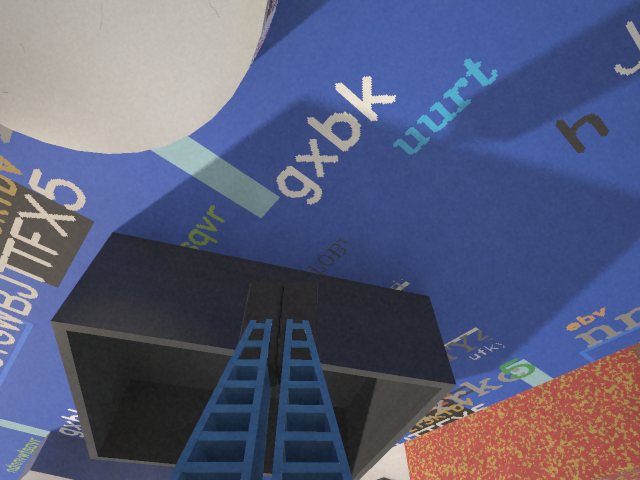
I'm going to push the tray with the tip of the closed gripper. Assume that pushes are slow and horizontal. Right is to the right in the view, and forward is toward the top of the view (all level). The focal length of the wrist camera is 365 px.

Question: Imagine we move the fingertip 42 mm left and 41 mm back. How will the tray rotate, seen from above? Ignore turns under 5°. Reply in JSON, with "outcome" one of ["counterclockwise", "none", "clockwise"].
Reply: {"outcome": "counterclockwise"}

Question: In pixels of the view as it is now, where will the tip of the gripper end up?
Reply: (186, 362)

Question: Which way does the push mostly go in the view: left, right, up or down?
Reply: left

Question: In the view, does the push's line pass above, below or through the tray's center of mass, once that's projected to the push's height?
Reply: Above it

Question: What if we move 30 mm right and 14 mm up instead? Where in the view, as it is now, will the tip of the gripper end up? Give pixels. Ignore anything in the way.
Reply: (380, 327)

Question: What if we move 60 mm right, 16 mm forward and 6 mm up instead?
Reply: (485, 271)

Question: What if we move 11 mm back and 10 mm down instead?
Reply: (288, 292)
